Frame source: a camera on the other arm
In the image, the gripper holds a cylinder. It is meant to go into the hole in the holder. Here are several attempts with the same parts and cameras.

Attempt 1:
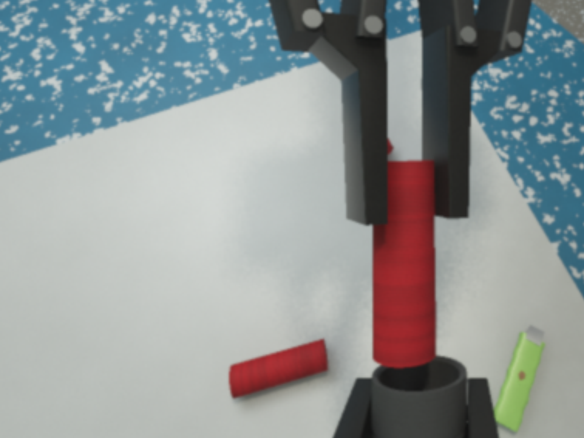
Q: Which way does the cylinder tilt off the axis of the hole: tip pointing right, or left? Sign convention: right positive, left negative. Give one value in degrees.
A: 0.0
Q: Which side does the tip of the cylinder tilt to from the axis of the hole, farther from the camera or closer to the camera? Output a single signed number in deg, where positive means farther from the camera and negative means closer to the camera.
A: 0.0
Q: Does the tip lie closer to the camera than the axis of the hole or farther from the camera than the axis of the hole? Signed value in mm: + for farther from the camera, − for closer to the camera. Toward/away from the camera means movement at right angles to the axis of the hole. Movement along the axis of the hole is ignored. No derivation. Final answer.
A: -4
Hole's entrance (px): [419, 372]

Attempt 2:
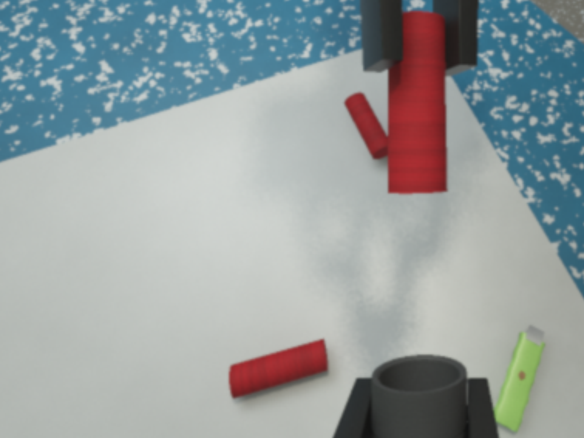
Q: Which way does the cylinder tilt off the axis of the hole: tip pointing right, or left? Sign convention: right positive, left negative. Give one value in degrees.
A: 0.0
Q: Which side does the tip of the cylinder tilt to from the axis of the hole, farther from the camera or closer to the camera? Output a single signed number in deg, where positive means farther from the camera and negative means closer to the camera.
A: 0.0
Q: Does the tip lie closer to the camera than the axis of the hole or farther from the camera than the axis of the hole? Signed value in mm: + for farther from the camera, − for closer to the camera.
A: 0
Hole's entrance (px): [419, 372]

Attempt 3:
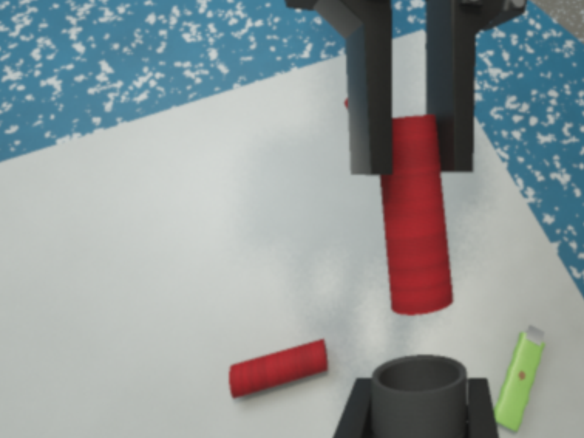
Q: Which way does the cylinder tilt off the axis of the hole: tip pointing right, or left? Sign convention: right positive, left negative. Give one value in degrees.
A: 5.0
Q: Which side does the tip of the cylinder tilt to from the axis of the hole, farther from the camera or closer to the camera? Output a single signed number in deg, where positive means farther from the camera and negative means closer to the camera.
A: 2.3
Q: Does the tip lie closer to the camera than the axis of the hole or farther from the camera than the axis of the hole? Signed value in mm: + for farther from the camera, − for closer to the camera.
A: -2
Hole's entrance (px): [419, 372]

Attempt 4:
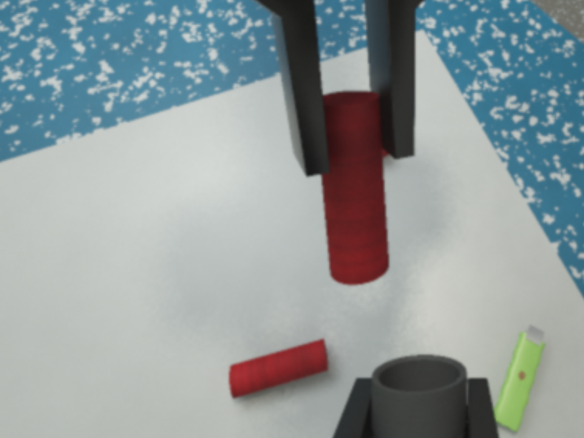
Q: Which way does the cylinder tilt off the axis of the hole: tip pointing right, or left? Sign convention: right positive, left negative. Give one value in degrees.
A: 3.1
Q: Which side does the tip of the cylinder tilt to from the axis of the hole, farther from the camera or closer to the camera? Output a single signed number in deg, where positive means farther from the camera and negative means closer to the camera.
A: 21.1
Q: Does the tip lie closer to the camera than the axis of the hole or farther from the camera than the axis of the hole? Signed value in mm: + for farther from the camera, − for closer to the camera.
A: 8
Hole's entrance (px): [419, 372]

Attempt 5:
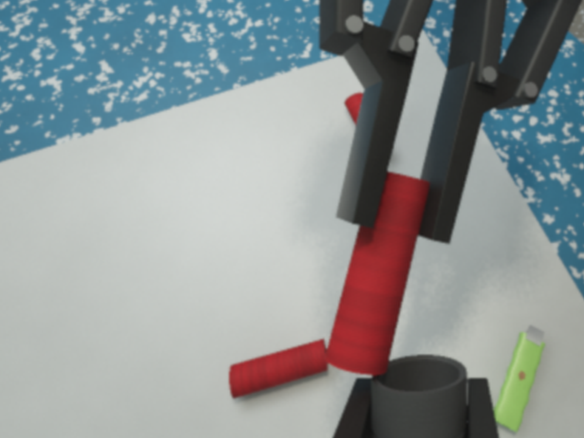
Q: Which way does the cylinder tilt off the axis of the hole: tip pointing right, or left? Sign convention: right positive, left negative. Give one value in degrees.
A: -14.4
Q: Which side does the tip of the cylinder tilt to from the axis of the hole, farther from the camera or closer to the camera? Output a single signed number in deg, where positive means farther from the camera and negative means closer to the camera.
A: -4.7
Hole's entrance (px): [419, 372]

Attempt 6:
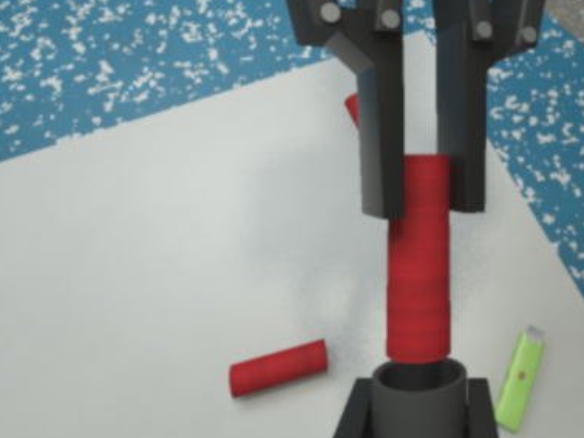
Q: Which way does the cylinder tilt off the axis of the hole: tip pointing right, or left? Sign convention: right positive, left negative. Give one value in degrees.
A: -0.7
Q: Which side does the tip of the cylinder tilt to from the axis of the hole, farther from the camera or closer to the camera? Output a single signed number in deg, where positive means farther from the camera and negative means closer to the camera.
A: -3.3
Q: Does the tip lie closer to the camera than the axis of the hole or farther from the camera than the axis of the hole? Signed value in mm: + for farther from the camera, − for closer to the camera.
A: -6
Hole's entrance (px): [419, 372]

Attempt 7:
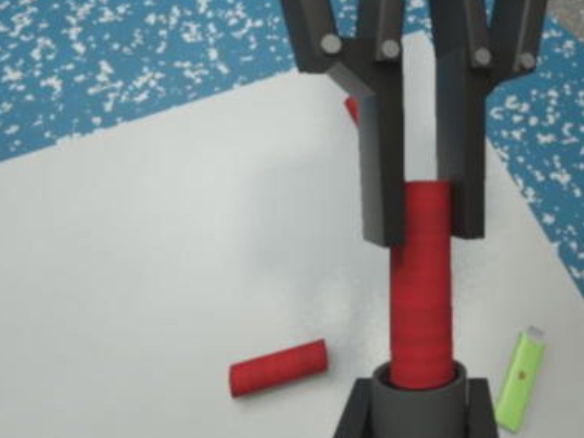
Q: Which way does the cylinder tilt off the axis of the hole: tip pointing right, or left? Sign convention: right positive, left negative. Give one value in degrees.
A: 0.2
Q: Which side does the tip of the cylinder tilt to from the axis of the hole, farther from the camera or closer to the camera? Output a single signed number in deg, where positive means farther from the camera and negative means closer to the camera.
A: 0.1
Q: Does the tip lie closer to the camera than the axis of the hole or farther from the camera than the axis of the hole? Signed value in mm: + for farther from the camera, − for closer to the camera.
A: -2
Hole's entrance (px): [419, 372]

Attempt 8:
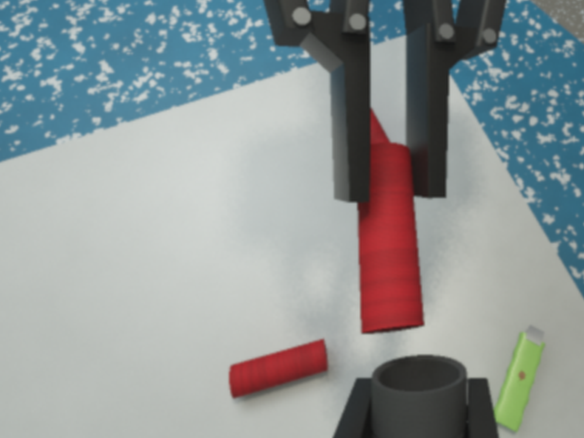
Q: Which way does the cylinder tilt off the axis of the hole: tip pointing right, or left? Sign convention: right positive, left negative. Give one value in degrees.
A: 3.9
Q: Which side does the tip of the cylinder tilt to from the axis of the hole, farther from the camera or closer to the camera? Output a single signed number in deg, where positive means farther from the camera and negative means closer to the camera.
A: -20.9
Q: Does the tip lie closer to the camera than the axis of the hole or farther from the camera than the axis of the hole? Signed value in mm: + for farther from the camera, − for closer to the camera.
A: -3
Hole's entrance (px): [419, 372]
